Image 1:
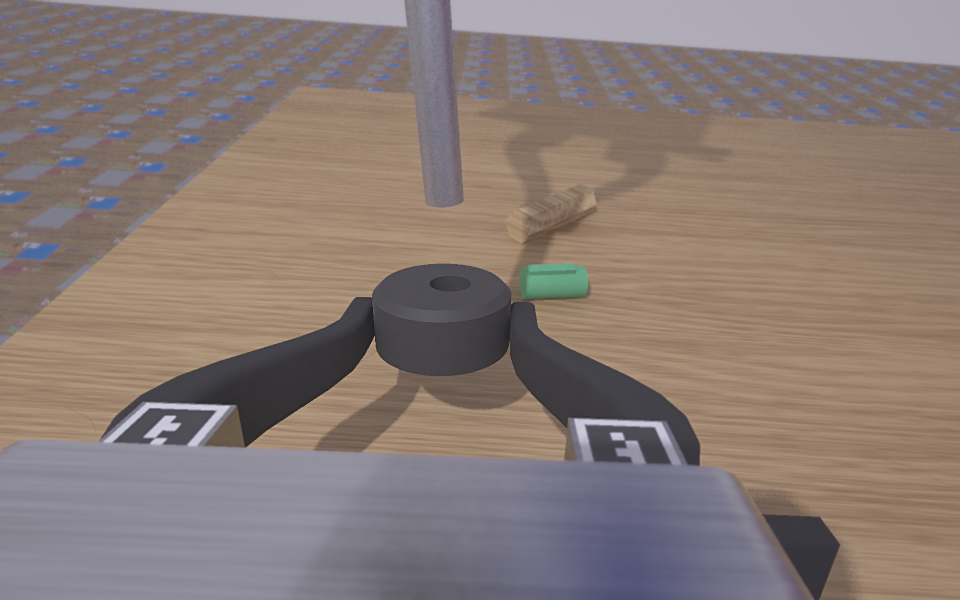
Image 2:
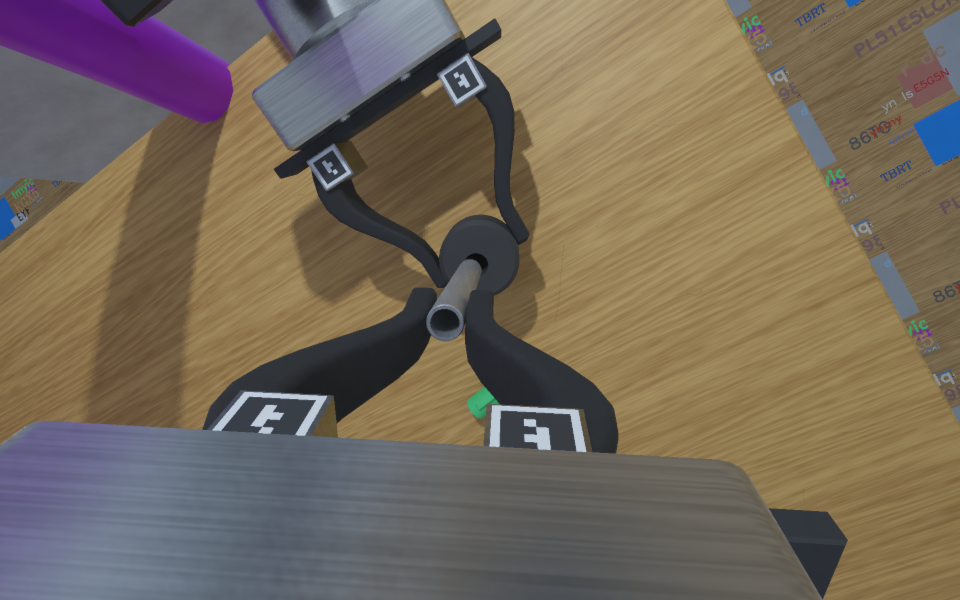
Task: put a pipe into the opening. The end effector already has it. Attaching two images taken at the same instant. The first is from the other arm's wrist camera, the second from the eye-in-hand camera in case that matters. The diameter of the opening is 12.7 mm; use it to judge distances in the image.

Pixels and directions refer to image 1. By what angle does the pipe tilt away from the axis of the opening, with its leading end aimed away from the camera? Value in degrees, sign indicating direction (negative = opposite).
5

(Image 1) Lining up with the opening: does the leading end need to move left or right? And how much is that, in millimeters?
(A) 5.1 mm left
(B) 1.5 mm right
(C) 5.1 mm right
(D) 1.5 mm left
B

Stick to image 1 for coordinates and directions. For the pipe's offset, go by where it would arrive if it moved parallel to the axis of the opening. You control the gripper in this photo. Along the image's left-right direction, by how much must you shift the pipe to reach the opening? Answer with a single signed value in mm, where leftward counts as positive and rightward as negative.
-1.5 mm

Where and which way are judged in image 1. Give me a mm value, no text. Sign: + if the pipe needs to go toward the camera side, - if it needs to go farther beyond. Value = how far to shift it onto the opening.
-4.0

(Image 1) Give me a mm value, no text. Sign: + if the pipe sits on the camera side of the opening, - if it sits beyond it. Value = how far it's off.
4.0

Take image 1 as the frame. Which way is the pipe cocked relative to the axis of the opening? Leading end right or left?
Right

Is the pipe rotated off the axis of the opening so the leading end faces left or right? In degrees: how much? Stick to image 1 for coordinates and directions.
Right, 4°
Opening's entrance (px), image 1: (450,283)
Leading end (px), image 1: (444,200)
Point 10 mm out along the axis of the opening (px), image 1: (450,252)
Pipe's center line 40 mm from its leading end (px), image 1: (430,39)
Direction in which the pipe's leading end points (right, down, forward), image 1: [0.05, 0.87, 0.49]
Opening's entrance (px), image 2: (476,265)
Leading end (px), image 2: (470,270)
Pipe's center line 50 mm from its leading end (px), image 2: (460,290)
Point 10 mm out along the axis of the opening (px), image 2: (474,270)
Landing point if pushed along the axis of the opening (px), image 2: (473,257)
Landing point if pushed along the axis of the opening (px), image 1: (445,288)

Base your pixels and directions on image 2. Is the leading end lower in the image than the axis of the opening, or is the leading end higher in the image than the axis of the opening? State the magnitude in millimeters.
Higher, 4.1 mm

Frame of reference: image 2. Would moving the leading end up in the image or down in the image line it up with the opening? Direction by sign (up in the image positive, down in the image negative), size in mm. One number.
-4.1
